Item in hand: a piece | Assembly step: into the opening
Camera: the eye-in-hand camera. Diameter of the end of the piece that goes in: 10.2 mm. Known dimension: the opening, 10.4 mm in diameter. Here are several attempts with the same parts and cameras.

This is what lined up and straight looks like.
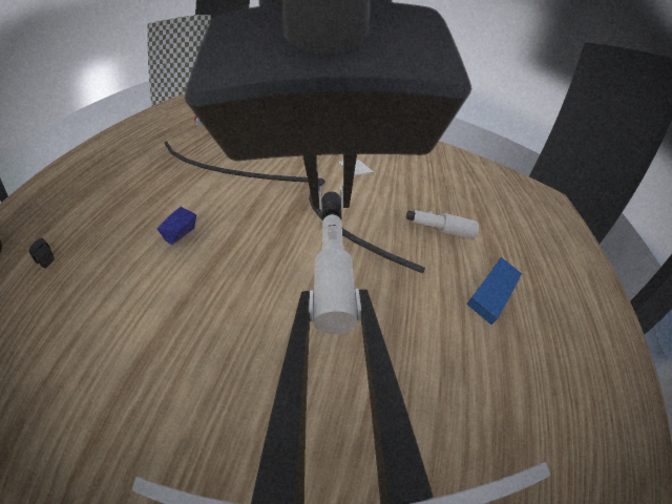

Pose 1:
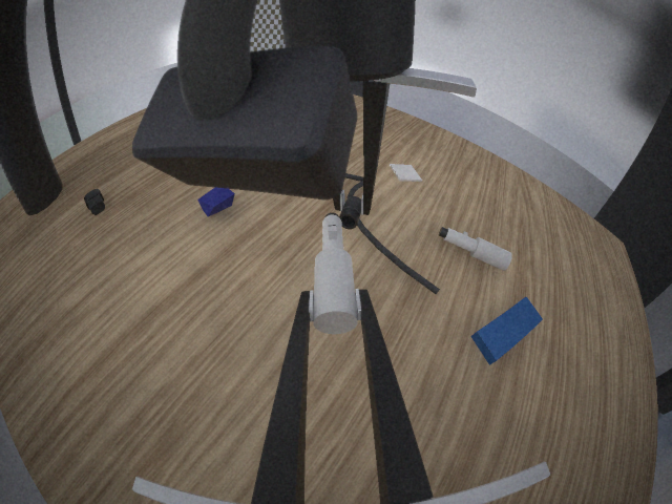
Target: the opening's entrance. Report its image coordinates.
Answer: (347, 221)

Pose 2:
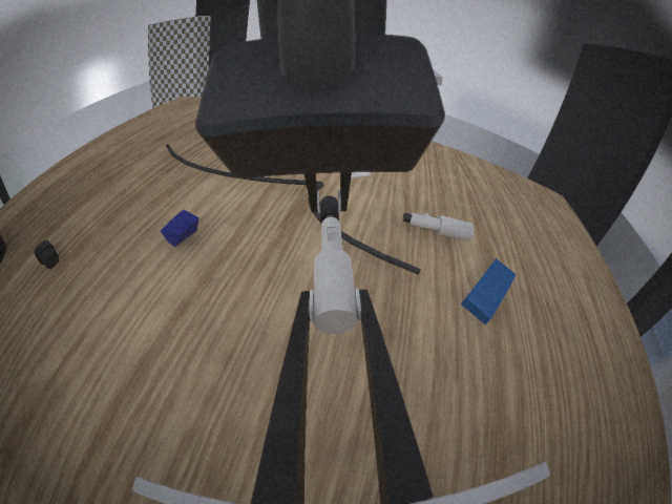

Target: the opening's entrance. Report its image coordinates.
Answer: (329, 220)

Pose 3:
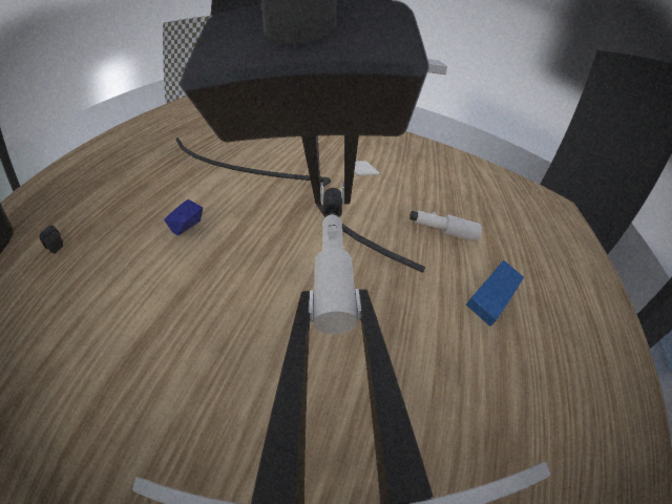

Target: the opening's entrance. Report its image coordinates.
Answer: (332, 212)

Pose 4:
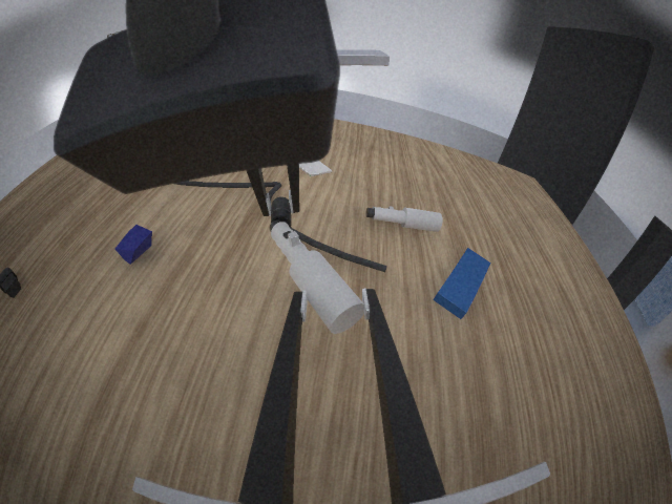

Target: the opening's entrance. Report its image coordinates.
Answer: (281, 223)

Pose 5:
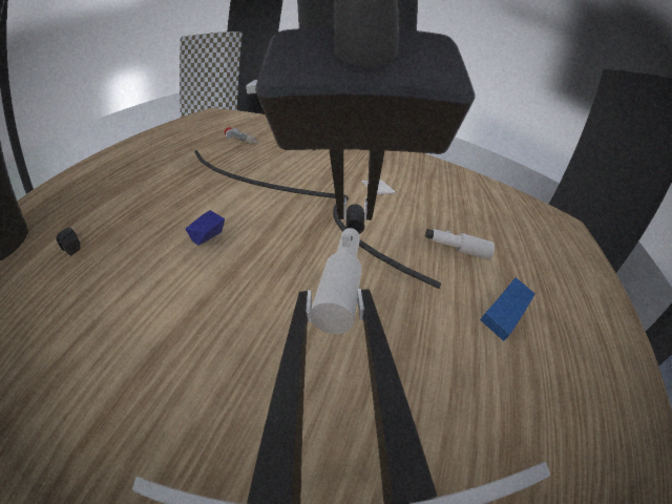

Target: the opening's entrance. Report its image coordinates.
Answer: (355, 227)

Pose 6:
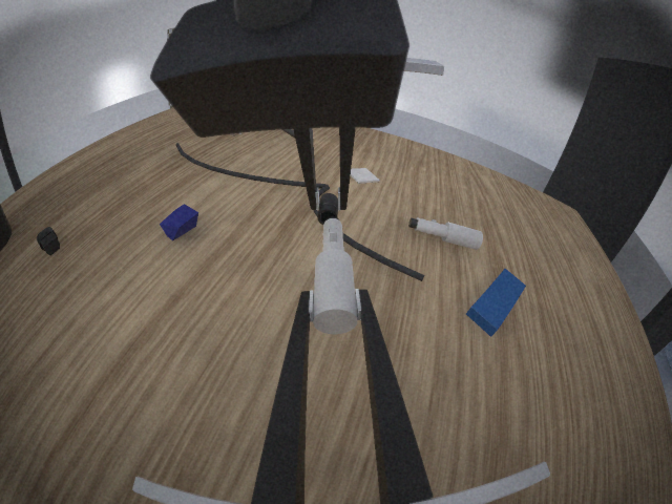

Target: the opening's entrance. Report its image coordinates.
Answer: (327, 217)

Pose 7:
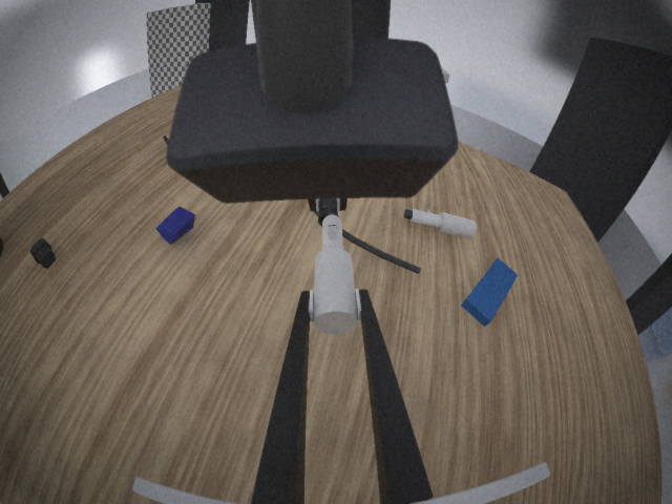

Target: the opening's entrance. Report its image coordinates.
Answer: (328, 220)
